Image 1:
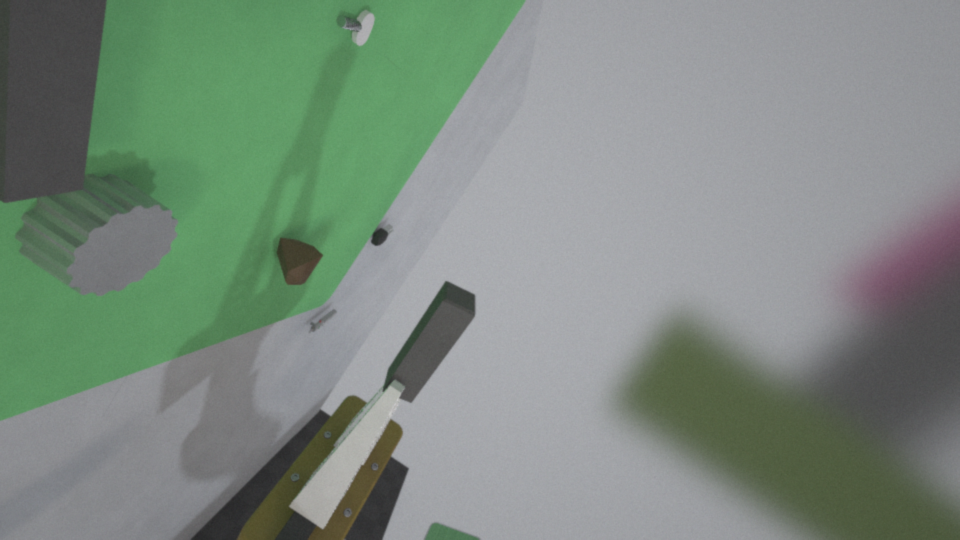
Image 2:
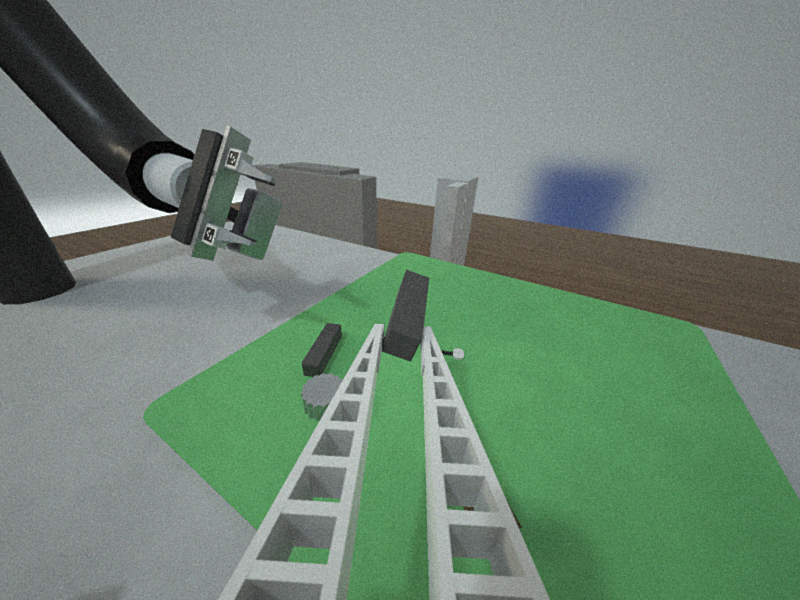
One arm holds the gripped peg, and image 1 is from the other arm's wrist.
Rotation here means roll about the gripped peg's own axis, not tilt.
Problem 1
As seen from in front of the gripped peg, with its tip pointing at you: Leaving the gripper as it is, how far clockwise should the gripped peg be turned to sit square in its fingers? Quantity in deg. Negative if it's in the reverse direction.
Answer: +16
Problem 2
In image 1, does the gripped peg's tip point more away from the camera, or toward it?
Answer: toward
